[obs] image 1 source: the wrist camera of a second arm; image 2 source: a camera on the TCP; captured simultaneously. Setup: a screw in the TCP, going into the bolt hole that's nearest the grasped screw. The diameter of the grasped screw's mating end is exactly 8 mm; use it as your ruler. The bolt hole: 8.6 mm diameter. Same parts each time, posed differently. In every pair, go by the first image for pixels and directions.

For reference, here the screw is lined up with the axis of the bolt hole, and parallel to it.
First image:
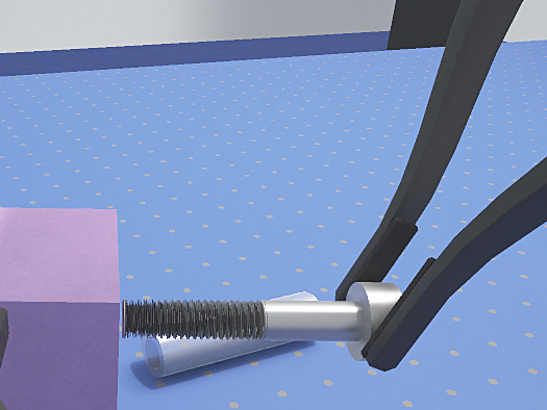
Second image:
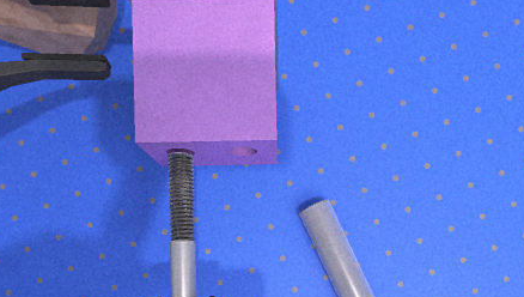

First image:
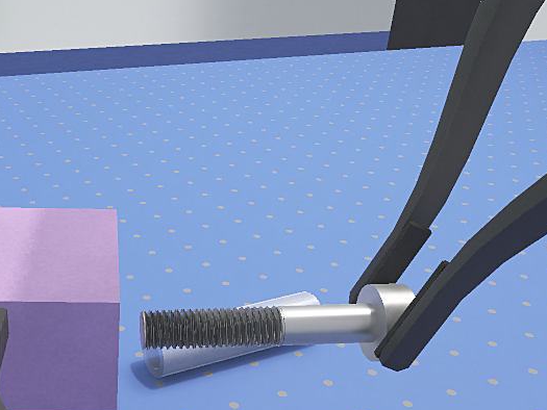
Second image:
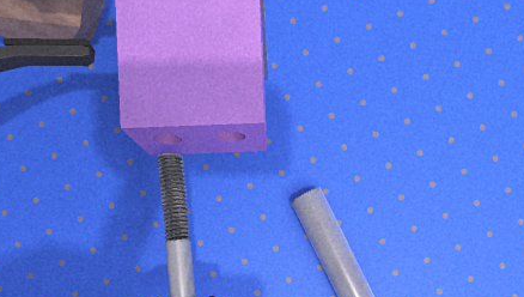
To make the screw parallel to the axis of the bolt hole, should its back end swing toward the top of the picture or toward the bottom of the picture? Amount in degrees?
Down, 2°

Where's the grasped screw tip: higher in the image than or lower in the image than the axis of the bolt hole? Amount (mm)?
Lower, 2.2 mm

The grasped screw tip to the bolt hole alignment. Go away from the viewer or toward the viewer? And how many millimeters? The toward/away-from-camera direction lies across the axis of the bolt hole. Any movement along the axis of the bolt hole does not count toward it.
Toward, 1.3 mm
